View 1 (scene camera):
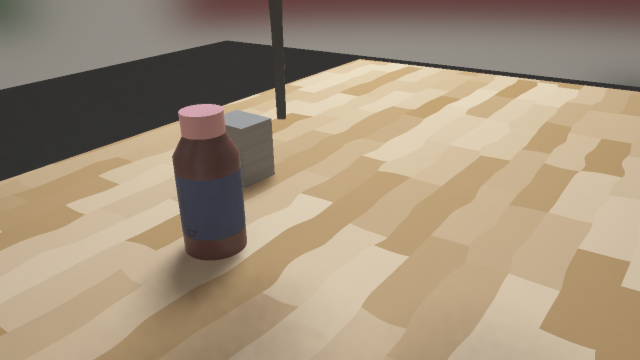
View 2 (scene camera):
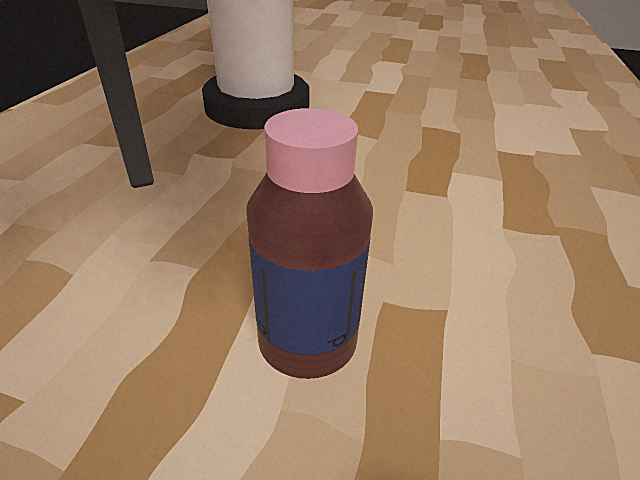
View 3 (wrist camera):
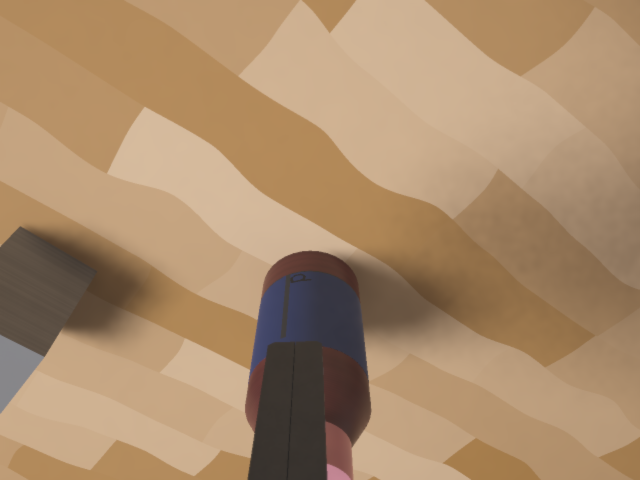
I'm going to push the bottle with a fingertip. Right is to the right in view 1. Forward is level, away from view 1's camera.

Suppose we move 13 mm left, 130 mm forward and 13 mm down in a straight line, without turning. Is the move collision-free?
Yes
